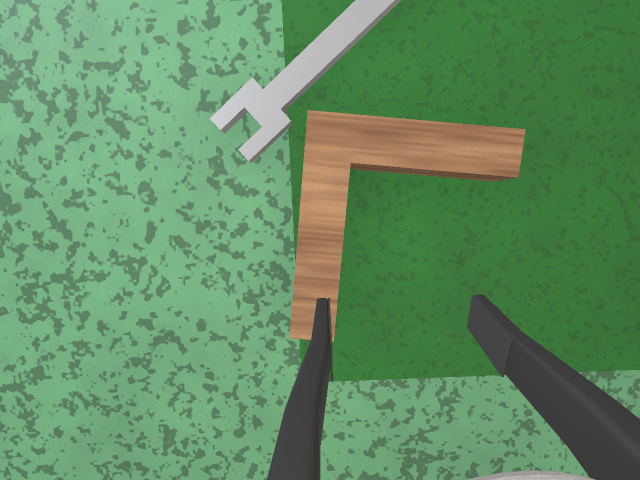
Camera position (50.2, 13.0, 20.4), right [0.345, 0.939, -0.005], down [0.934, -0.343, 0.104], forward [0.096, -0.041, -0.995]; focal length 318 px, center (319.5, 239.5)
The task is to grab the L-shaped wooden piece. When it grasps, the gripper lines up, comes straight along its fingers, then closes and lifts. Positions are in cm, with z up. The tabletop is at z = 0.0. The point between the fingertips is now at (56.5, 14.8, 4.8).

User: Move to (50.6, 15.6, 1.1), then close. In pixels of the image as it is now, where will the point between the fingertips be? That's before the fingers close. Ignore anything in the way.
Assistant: (364, 199)

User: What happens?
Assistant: A finger hits the L-shaped wooden piece on the way in.

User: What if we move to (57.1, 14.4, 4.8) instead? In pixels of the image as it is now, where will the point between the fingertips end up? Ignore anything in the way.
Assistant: (394, 325)
